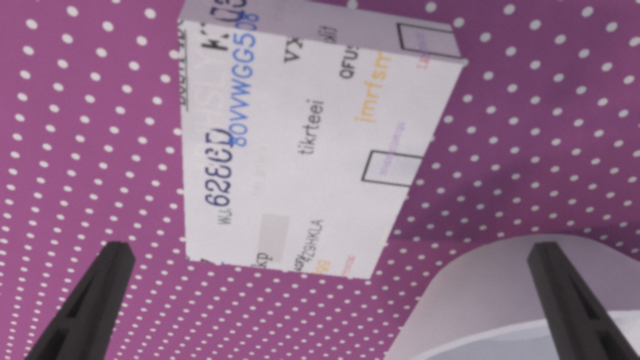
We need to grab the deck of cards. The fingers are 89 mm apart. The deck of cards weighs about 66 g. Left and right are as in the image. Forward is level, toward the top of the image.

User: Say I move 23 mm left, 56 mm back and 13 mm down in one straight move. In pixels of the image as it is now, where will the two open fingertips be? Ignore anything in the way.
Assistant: (120, 320) and (395, 321)

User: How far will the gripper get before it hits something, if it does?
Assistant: About 25 mm

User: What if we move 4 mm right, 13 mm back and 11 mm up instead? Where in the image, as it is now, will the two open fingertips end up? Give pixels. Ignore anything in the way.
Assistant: (153, 324) and (545, 325)

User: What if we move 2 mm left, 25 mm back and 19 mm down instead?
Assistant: (167, 247) and (478, 248)

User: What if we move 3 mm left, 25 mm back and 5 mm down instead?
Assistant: (150, 290) and (484, 291)

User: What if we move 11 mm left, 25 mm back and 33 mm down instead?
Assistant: (148, 211) and (439, 211)

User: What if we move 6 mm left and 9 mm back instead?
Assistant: (115, 271) and (490, 272)
